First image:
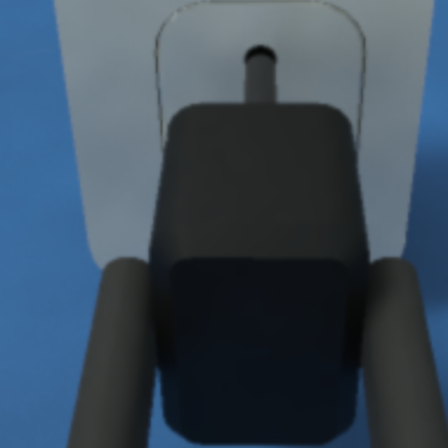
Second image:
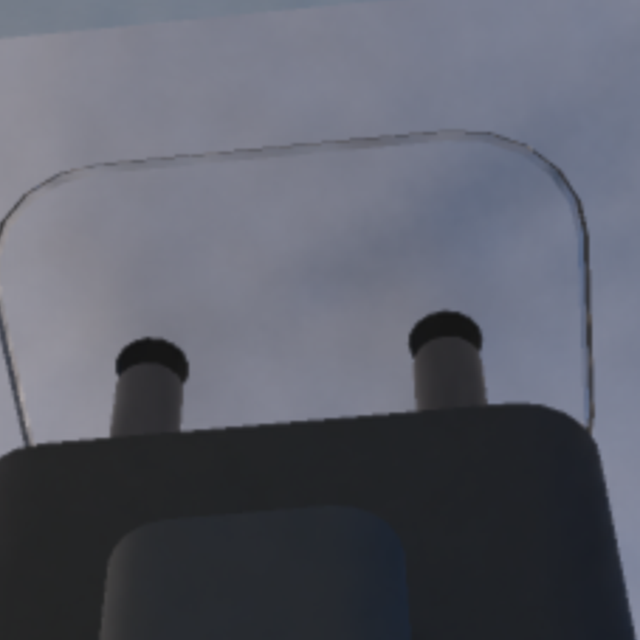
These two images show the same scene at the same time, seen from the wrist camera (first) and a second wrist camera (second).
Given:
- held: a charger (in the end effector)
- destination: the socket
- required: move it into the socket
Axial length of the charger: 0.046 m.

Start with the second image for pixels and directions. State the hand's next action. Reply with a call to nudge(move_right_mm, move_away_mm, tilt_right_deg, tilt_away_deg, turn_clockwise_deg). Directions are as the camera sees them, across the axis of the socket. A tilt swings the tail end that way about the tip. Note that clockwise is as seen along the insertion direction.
nudge(0.0, 0.0, 0, 0, 0)
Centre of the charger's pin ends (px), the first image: [260, 122]
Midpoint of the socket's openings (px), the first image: [260, 114]
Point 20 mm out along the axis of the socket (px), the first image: [260, 198]
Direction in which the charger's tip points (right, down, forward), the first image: [0.00, -0.57, 0.82]
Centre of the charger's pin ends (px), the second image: [297, 374]
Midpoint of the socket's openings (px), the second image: [298, 355]
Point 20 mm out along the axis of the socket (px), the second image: [298, 547]
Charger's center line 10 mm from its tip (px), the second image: [297, 467]
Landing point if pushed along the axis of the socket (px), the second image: [297, 355]
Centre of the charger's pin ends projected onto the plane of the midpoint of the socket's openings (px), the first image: [260, 114]
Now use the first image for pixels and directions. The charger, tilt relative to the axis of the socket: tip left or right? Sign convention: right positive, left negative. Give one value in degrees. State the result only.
0
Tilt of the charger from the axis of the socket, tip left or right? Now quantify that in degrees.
0°
